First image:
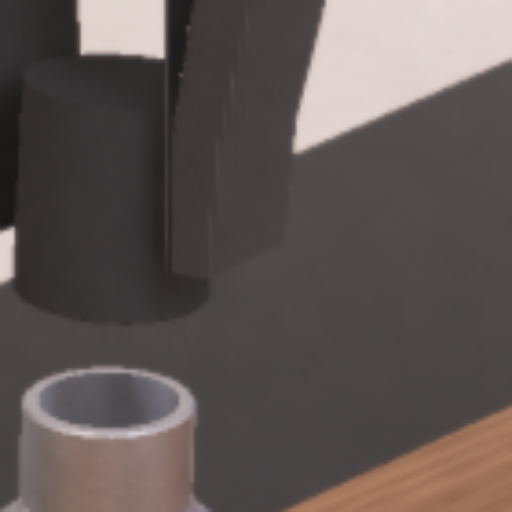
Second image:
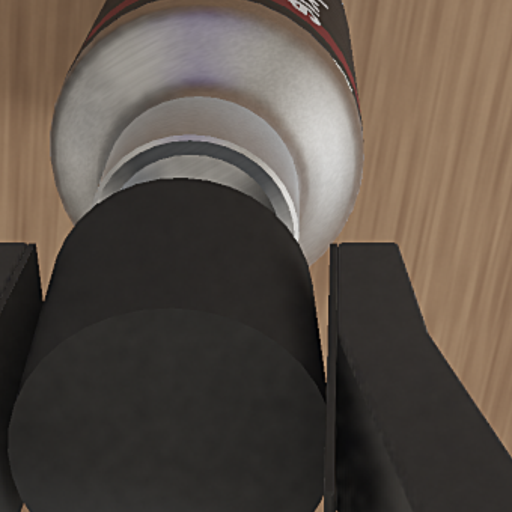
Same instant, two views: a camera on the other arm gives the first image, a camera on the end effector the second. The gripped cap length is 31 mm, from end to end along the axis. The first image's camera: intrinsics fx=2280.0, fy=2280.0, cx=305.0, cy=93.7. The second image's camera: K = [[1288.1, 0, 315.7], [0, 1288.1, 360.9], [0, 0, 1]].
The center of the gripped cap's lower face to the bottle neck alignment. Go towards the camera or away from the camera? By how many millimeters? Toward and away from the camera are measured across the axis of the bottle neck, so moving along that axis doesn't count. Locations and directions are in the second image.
0.0 mm
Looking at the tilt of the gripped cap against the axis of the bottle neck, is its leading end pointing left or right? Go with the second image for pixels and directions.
left
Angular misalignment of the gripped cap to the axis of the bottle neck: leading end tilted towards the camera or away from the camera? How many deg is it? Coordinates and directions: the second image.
away, 1.1 deg
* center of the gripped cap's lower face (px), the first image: [111, 287]
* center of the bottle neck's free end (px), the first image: [108, 399]
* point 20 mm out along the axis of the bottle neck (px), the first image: [111, 270]
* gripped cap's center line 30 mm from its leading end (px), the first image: [124, 89]
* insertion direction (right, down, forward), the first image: [-0.04, 0.96, 0.26]
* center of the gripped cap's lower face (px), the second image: [182, 300]
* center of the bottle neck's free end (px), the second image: [193, 236]
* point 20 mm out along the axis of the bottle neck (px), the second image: [181, 311]
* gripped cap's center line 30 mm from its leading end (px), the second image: [173, 446]
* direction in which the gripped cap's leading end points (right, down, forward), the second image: [-0.06, -0.48, 0.88]
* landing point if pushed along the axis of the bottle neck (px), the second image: [193, 236]
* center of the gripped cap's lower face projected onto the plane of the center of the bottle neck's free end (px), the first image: [108, 399]
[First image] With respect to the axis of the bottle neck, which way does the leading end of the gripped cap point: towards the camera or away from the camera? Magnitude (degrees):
away, 1.2 deg
